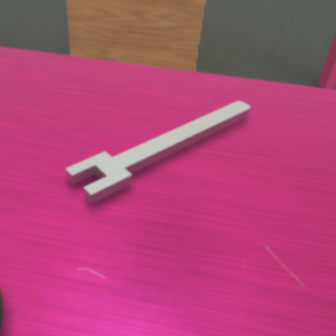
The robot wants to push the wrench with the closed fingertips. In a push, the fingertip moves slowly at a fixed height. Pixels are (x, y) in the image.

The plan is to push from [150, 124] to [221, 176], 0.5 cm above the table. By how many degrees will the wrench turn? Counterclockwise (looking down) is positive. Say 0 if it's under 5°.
-37
